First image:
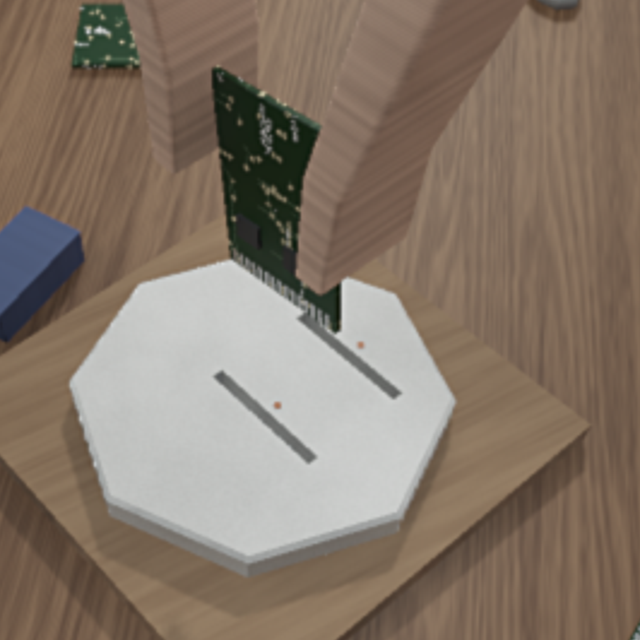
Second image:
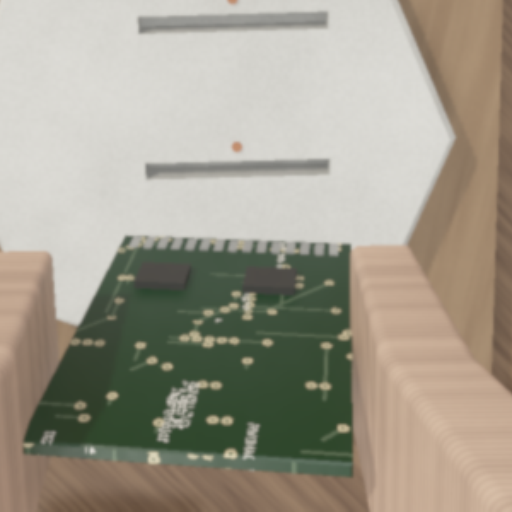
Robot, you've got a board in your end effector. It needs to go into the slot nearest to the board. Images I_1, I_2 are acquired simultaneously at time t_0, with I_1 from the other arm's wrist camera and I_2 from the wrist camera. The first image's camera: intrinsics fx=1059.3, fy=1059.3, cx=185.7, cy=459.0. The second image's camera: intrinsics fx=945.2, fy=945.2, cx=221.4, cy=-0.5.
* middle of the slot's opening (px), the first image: (263, 415)
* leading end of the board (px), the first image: (283, 294)
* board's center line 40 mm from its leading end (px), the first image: (274, 128)
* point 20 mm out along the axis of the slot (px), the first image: (265, 363)
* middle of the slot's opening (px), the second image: (237, 169)
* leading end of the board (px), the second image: (236, 243)
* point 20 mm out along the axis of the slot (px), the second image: (238, 215)
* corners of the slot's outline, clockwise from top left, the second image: (144, 163), (330, 158), (330, 175), (145, 179)
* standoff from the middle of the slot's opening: 39 mm
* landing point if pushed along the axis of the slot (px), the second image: (235, 145)
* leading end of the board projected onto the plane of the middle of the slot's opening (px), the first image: (277, 404)

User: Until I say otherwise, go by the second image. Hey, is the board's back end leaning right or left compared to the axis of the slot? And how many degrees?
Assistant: left, 7°

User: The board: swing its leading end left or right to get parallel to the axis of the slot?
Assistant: left

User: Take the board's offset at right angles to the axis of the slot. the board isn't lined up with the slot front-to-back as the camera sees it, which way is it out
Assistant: forward, toward the camera

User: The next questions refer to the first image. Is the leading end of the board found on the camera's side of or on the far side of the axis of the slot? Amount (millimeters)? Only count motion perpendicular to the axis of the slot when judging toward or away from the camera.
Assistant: far side, 3 mm
